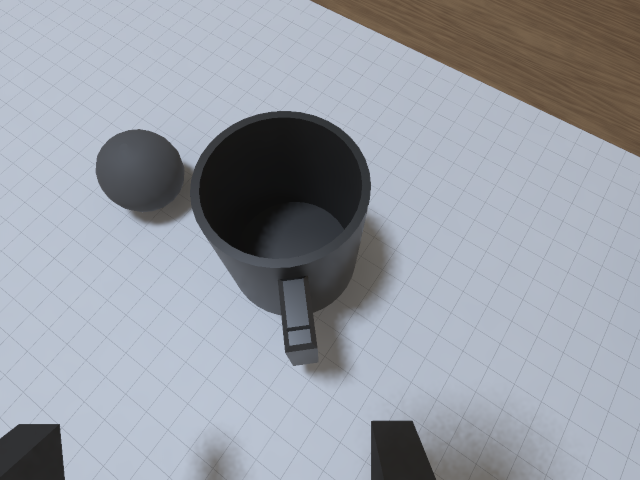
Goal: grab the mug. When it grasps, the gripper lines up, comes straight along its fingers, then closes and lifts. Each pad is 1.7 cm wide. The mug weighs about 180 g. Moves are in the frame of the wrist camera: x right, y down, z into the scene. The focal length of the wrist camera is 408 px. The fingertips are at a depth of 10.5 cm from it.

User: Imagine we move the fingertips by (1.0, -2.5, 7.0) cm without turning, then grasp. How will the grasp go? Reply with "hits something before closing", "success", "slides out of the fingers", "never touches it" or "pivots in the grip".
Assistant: success

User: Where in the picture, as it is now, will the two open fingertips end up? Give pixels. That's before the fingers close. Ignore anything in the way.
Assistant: (190, 309) and (374, 307)

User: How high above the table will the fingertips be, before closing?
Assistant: 4.6 cm
